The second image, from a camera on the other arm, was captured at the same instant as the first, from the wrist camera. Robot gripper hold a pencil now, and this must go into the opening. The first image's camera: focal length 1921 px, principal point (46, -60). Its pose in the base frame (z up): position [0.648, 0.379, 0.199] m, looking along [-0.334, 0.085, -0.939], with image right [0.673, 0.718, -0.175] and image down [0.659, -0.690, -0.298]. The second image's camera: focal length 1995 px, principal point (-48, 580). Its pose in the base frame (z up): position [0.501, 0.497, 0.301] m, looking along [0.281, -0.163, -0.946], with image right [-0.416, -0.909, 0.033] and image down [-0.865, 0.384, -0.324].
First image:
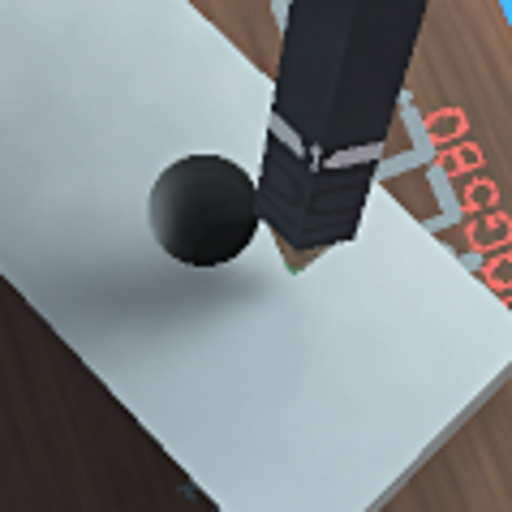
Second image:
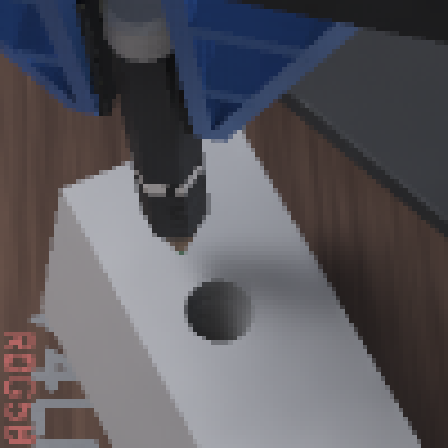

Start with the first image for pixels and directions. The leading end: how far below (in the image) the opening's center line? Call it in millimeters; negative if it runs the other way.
6.5

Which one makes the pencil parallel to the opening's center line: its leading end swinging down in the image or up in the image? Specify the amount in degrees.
12 deg up

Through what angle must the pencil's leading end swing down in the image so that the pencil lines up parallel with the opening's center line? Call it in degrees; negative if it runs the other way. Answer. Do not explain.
-12

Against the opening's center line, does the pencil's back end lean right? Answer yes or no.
Yes

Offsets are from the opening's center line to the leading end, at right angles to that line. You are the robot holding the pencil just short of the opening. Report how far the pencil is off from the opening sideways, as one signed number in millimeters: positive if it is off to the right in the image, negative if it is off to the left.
+8.8 mm

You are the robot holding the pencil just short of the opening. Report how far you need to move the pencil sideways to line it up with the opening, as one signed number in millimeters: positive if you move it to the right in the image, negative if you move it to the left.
-8.8 mm
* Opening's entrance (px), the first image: (203, 209)
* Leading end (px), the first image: (293, 269)
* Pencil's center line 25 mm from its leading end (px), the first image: (317, 169)
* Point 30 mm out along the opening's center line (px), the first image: (169, 150)
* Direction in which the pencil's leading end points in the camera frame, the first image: [0.03, 0.49, 0.87]
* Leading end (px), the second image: (181, 251)
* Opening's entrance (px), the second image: (219, 311)
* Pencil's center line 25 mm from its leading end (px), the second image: (172, 195)
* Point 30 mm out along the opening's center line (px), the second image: (251, 220)
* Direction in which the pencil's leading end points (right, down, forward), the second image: [0.17, 0.18, 0.97]
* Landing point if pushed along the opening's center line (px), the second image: (178, 261)
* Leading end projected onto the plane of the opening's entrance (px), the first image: (295, 274)

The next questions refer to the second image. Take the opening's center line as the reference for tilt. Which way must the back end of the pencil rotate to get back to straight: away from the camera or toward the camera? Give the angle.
Away from the camera, 12°

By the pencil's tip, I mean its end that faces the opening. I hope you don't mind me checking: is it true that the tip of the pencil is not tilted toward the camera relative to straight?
Yes

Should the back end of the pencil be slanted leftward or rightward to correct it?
It should be slanted rightward.
